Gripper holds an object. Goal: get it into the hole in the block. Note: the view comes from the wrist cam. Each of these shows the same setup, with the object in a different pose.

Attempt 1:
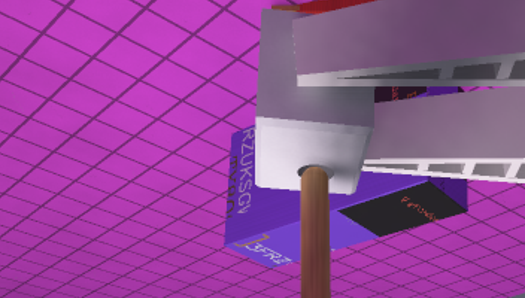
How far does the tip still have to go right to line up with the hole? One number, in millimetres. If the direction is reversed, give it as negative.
0.3
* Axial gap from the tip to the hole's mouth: 0.2 mm

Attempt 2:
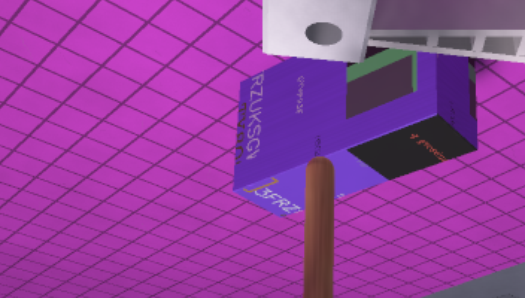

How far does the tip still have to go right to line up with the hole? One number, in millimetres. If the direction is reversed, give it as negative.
-0.1
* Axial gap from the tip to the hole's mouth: 29.1 mm

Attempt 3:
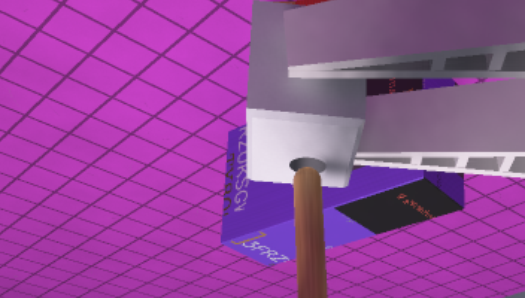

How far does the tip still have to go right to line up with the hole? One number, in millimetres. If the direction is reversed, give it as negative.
0.2
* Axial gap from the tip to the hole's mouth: 1.6 mm

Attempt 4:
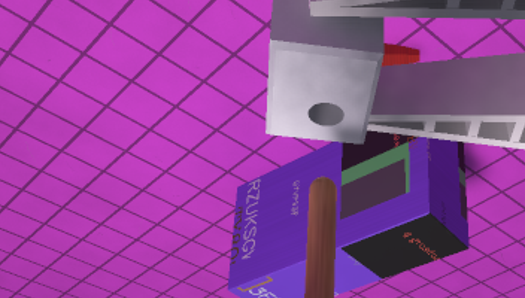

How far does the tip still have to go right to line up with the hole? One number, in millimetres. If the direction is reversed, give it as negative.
0.0
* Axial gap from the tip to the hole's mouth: 15.4 mm

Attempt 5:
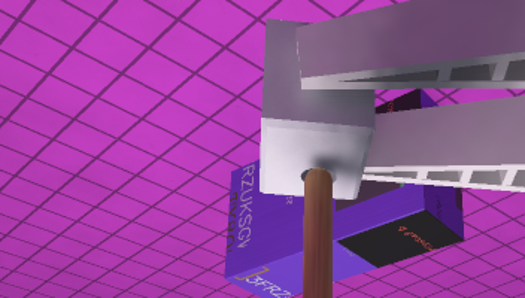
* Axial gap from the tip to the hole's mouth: 2.5 mm

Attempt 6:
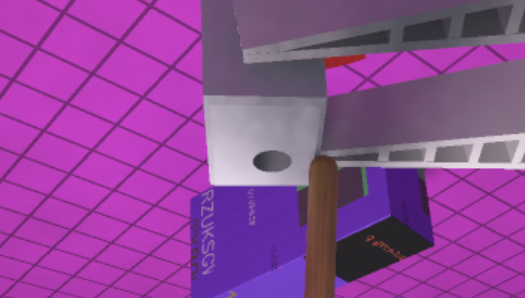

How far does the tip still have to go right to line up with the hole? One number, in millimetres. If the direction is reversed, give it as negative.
-11.2
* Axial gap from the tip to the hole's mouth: 0.2 mm
